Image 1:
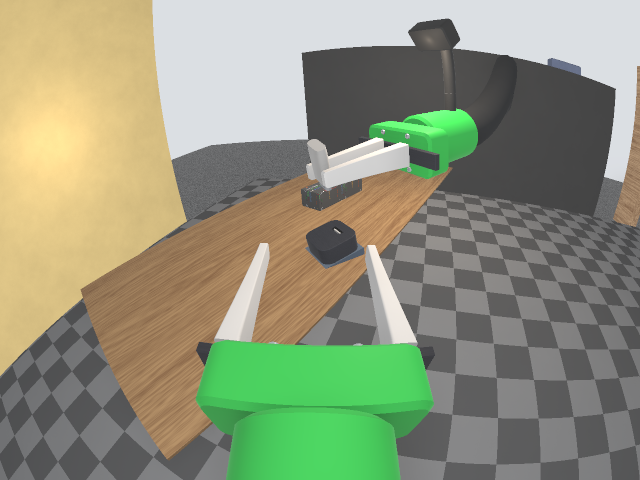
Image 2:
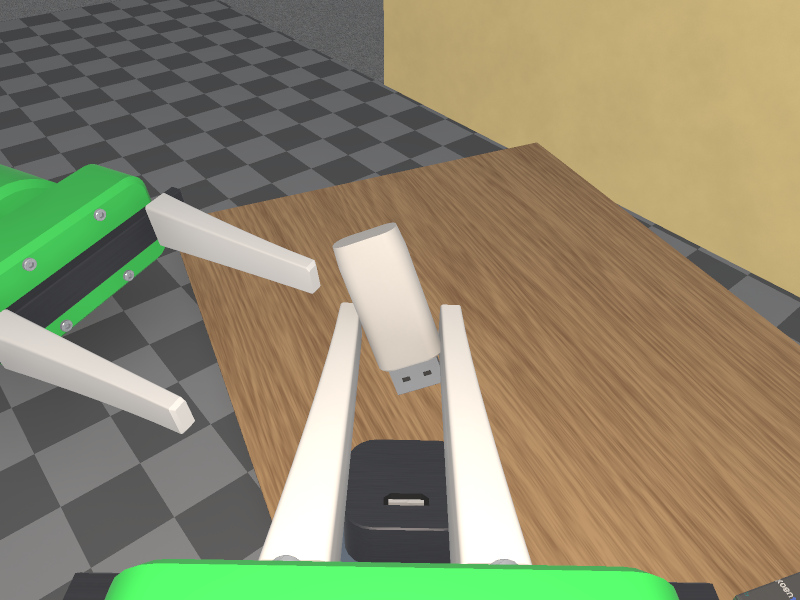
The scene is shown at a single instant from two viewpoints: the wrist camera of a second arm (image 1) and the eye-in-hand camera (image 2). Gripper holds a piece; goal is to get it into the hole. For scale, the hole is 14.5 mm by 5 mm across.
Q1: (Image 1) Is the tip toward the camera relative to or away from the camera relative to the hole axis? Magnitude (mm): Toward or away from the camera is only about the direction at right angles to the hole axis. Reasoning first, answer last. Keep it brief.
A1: Image 1: tip at [325, 186], hole at [337, 230]
Image 2: tip at [421, 384], hole at [406, 499]
Let g be the gap along the axis, d the offset away from image 1's camera, and s the offset to the right in image 1
s ≈ -1.2 mm
In image 1 it looks 39.9 mm out along the axis: 0.84 g + 0.55 d = 39.9
In image 2 it looks 3.4 mm across the axis (right is positive): 0.92 d - 0.4 s = 3.4
Solving: g = 45.4 mm, d = 3.2 mm
So: 3.2 mm away
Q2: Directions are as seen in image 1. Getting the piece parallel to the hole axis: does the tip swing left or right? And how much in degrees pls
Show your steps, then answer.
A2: Tip at [325, 186]
30 mm back along its center line: [319, 161]
If it were straight, that would be at [317, 154]
The difference has a component of 0.9 px right
At about 1.23 px/mm, that's 0.9 / 1.23 = 0.7 mm
Its back end leans asin(0.7 / 30) = 1° that way, so its tip points left
So: 1° right
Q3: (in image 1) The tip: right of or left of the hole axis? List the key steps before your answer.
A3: Tip at [325, 186], hole at [337, 230]
Gap along the axis ≈ 45.5 mm
Pushed straight in, it lands at [335, 228]
Its miss has a component of 1.3 px left
Scale that way ≈ 1.04 px/mm
Offset = 1.3 / 1.04 = 1.2 mm
So: left
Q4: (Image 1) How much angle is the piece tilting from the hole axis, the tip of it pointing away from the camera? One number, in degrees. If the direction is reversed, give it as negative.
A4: 22
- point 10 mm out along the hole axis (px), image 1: [335, 221]
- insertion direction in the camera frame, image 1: [0.23, 0.80, 0.56]
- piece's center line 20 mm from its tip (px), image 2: [398, 323]
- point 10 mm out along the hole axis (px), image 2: [407, 476]
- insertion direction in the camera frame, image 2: [-0.02, 0.87, 0.49]
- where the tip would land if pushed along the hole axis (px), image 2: [417, 499]
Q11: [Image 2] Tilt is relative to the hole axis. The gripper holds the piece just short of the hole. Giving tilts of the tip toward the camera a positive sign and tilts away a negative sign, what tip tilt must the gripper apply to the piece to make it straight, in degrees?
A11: -8°
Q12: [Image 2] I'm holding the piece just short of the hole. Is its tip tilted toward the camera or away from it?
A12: Toward the camera.
